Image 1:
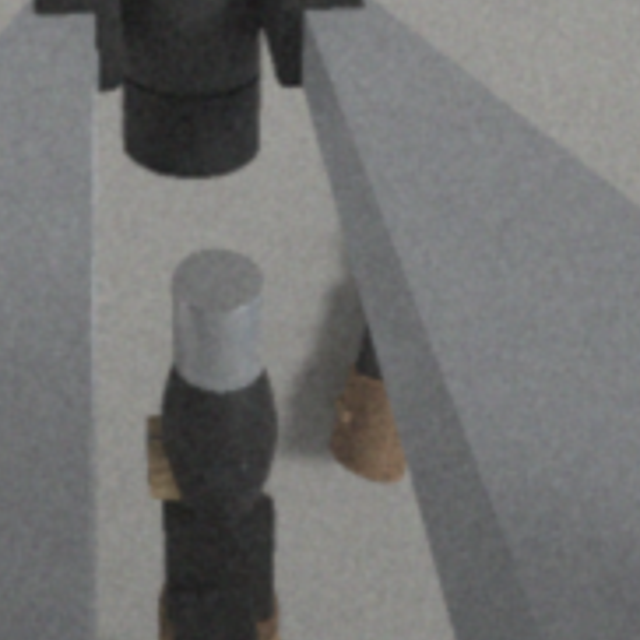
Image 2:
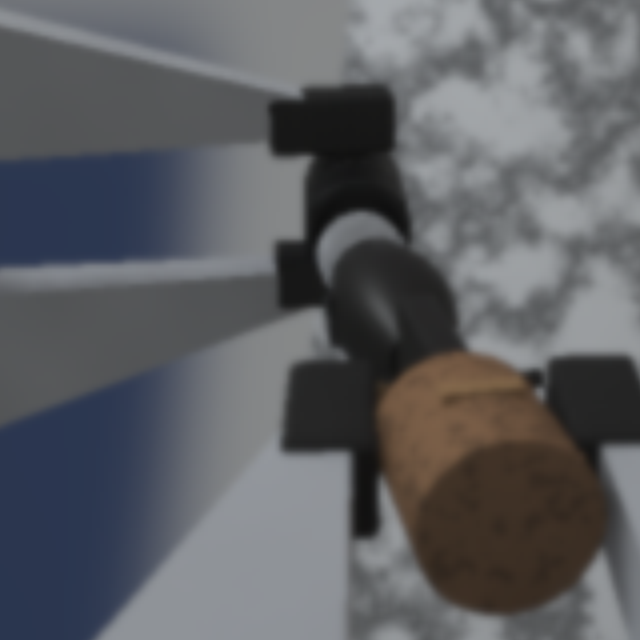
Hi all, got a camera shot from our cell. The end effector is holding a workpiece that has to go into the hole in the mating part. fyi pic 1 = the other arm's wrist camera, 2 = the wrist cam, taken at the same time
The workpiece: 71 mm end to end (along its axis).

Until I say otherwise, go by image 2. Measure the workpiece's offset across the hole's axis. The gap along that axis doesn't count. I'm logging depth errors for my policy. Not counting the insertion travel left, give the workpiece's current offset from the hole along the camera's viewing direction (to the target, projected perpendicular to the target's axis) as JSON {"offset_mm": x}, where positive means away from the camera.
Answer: {"offset_mm": -2.9}

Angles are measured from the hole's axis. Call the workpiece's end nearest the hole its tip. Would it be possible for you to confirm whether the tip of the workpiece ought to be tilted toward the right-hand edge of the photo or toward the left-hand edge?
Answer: It ought to be tilted toward the right-hand edge.

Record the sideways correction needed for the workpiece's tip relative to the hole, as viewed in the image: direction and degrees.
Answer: Right, 8°

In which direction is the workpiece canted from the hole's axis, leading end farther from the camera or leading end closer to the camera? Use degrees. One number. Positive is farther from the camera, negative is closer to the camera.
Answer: 0

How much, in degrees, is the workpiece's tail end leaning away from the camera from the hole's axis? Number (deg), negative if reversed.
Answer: 0

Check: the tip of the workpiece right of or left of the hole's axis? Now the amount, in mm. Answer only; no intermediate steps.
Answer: 0.1 mm left
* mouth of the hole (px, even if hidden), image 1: (191, 146)
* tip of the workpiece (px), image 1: (218, 278)
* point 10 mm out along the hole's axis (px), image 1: (191, 229)
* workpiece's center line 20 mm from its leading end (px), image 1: (218, 414)
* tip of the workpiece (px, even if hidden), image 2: (359, 251)
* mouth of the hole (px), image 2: (358, 233)
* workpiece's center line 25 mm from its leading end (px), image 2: (397, 322)
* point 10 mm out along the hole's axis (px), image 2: (360, 257)
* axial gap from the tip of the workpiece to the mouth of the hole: 16.1 mm
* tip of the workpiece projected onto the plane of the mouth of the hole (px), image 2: (355, 213)
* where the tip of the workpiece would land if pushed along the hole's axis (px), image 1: (218, 147)
